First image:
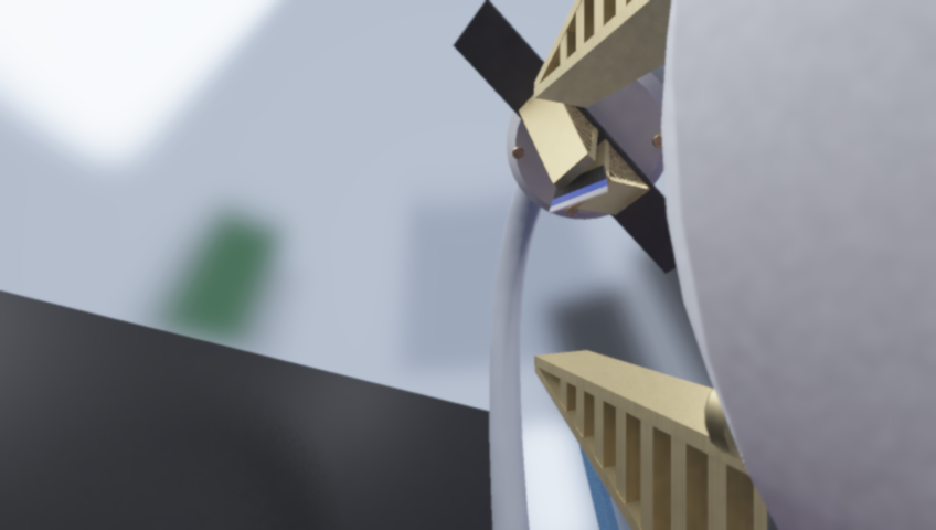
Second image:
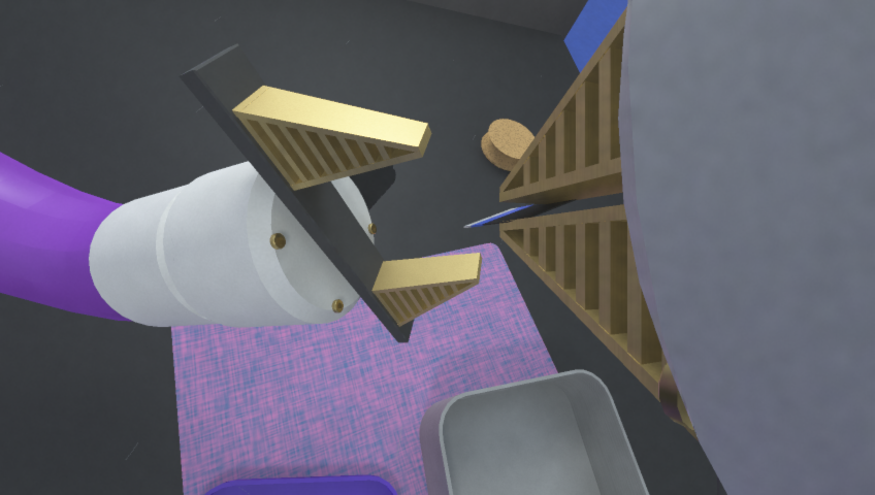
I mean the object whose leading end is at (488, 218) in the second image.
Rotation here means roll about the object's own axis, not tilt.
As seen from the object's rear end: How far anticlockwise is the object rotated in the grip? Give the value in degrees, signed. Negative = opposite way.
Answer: 19.8
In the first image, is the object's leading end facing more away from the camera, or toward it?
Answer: toward
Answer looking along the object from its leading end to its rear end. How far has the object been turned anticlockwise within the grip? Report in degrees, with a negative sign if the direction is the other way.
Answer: -19.8
